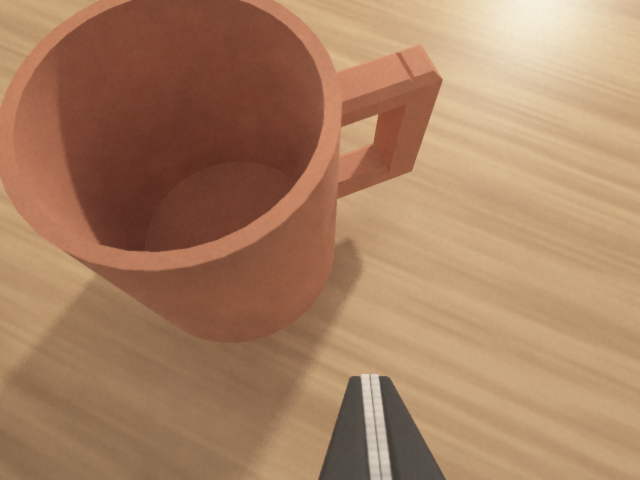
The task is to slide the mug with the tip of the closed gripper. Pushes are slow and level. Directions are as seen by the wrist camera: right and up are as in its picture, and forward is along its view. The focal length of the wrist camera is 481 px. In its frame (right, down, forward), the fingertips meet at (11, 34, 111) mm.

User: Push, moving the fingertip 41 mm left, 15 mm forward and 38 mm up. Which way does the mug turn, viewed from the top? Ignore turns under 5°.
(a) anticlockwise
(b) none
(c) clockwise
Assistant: c
